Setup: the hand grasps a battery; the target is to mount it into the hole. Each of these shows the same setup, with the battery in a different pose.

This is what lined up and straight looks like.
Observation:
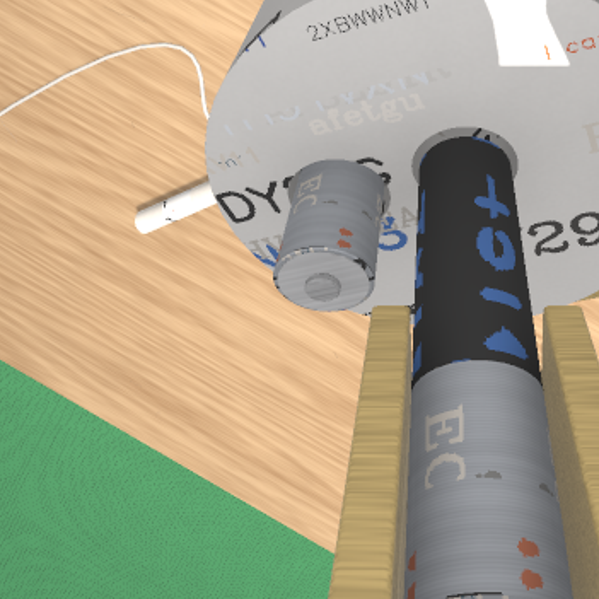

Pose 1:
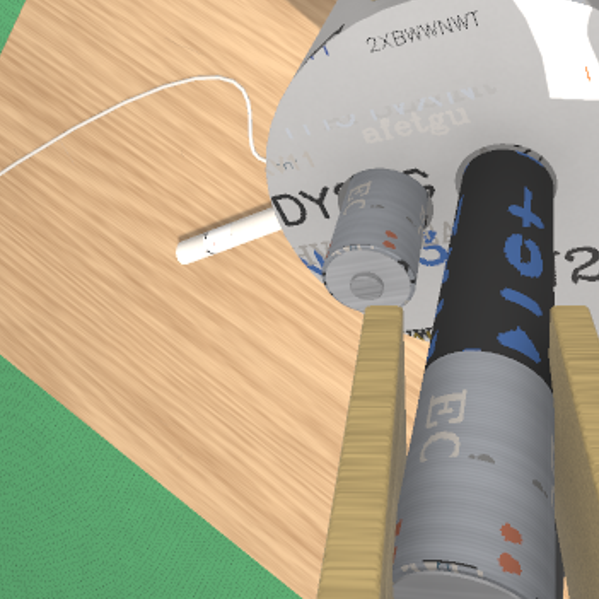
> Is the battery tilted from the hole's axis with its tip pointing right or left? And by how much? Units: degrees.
right, 5°
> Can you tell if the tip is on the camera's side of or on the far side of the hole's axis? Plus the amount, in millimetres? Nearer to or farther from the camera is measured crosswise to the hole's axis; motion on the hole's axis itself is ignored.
camera's side, 3 mm

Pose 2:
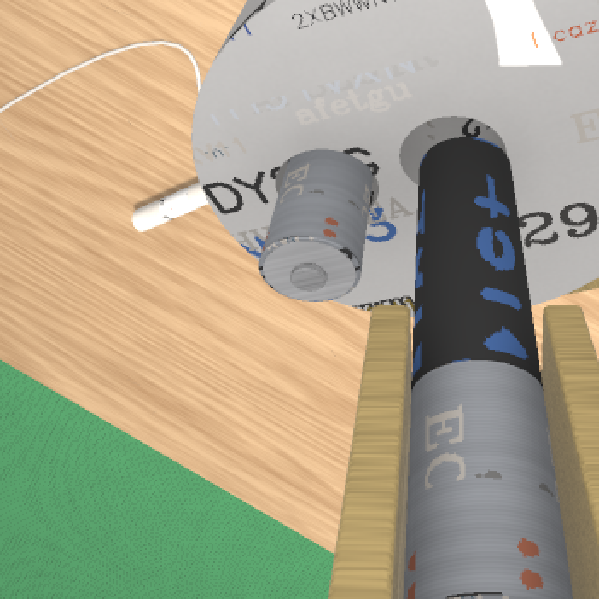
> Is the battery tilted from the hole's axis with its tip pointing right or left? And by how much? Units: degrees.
0°
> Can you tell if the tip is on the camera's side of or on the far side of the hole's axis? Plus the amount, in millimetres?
far side, 2 mm

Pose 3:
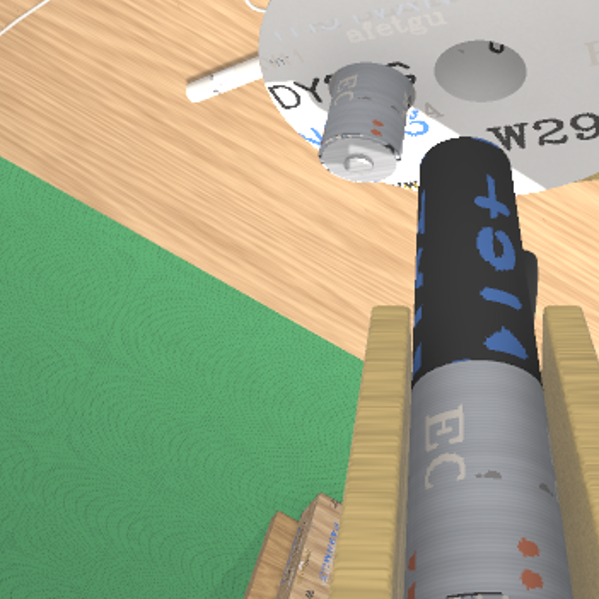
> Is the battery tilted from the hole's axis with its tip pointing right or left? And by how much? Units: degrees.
left, 4°
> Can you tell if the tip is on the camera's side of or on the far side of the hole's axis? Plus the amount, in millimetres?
0 mm

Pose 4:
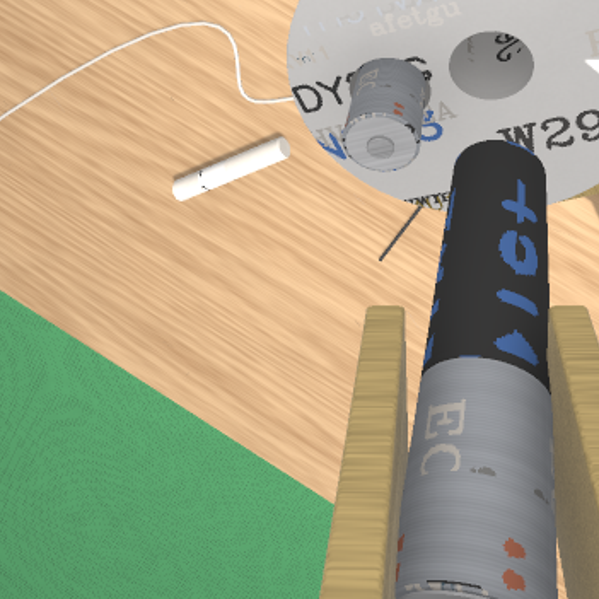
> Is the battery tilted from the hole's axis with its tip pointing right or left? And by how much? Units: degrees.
right, 6°
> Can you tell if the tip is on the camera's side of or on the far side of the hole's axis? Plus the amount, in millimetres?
0 mm

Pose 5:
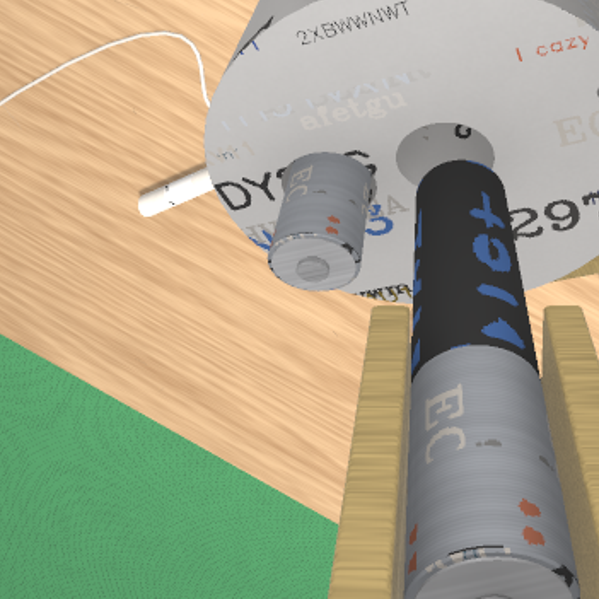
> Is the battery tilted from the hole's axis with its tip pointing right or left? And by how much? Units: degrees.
left, 1°
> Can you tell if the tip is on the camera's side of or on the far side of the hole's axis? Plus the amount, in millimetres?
far side, 1 mm

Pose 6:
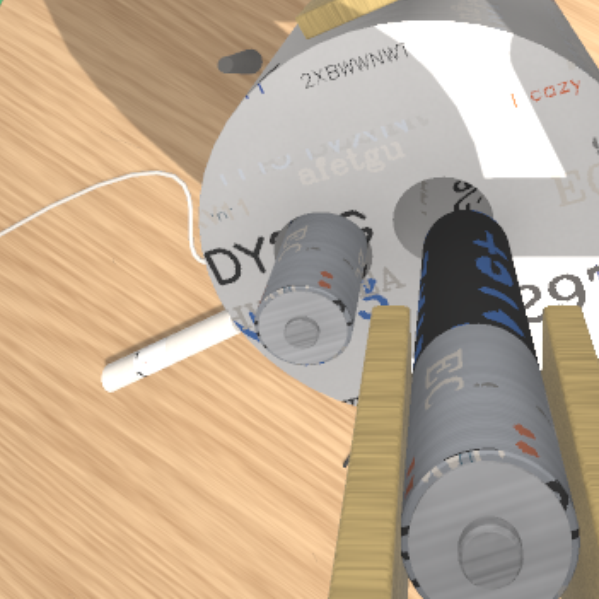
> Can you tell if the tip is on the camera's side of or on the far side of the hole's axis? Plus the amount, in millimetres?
far side, 4 mm
